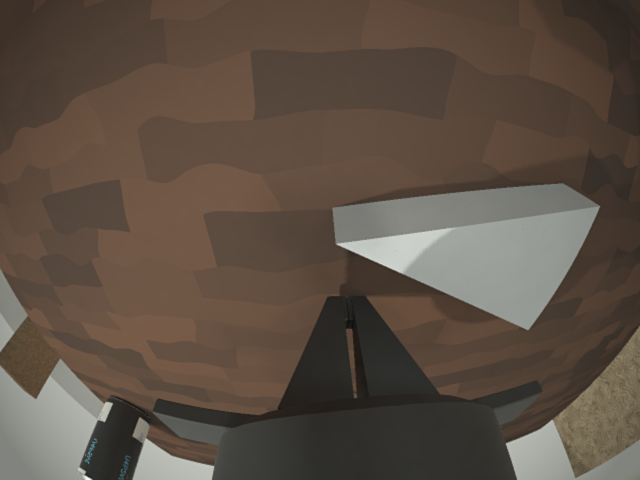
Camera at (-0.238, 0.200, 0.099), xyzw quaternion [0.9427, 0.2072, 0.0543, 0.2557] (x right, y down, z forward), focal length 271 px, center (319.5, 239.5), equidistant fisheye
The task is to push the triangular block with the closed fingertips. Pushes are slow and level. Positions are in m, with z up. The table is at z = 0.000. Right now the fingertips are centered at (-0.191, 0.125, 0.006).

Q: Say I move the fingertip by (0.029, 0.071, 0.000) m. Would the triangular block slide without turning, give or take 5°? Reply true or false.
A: false
